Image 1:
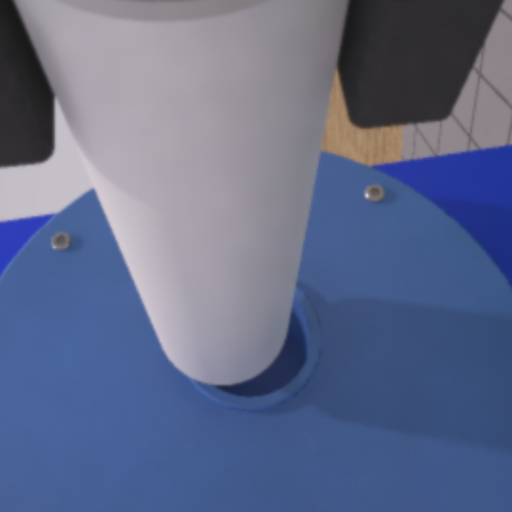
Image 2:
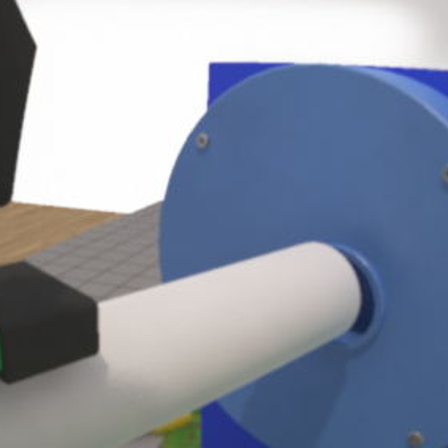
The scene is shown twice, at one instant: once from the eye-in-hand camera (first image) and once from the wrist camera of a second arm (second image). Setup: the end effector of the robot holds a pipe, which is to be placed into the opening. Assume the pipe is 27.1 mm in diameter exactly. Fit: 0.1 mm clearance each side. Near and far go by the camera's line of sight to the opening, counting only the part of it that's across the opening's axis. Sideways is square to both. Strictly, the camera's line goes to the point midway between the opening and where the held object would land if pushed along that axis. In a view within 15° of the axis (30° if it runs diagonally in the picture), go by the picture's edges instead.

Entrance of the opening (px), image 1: (249, 334)
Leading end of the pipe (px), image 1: (222, 319)
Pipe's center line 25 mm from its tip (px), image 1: (217, 275)
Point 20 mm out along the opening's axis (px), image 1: (248, 301)
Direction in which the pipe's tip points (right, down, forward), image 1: [0.03, 0.45, 0.89]
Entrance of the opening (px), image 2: (333, 299)
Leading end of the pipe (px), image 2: (317, 291)
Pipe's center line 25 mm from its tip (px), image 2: (258, 314)
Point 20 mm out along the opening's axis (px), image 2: (293, 318)
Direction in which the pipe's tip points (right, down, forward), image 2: [0.61, -0.16, 0.78]
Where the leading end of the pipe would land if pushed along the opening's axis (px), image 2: (337, 282)
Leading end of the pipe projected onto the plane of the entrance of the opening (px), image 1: (224, 334)
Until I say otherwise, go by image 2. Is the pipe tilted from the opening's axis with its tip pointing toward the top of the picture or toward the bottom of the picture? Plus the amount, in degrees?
1 degree down
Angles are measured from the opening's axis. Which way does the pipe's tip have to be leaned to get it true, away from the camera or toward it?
Away
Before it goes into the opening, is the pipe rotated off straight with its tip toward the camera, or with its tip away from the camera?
It's rotated with its tip toward the camera.
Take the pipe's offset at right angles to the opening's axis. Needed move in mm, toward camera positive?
-3.7 mm
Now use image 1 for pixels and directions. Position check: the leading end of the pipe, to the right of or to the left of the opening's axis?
Left
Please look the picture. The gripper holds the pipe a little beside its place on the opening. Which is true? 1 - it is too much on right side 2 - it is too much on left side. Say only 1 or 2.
2
